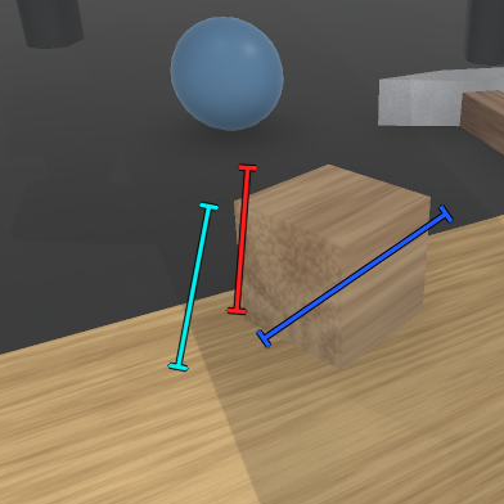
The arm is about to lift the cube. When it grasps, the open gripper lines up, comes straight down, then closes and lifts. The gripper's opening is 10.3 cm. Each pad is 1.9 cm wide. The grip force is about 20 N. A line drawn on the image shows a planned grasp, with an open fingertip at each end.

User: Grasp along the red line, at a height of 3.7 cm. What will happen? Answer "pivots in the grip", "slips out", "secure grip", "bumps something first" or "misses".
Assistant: slips out
